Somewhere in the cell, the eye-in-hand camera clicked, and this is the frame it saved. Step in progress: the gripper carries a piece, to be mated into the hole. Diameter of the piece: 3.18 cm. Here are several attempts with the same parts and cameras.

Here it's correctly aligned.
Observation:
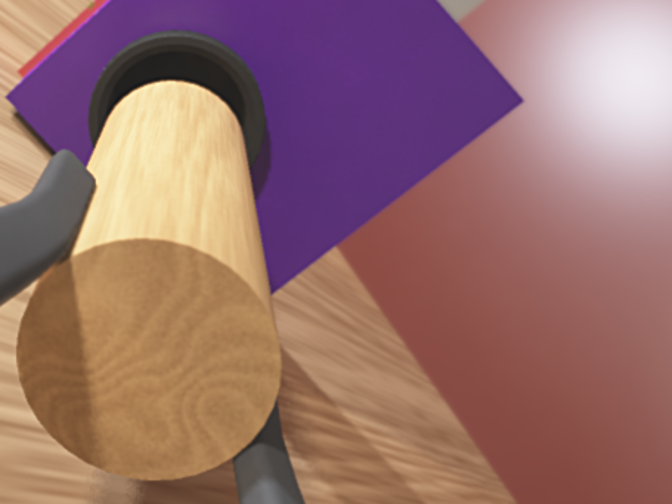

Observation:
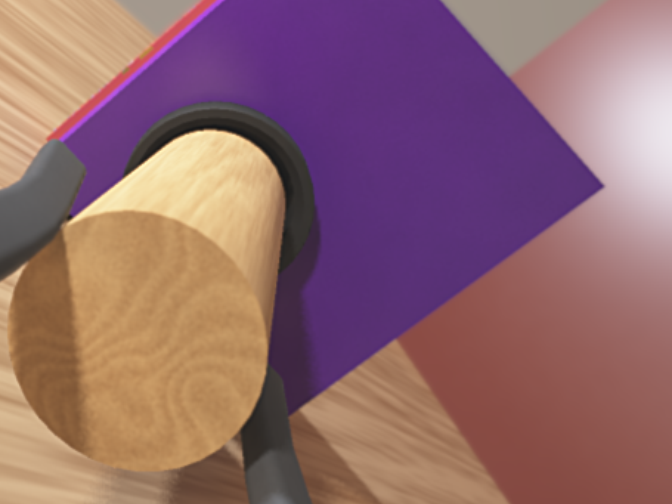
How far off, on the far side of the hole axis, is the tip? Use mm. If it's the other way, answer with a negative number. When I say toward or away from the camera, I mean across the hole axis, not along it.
-2.0

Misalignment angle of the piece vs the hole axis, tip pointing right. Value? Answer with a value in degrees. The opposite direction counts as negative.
4.9

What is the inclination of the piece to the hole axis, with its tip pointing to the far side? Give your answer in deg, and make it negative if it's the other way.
5.4
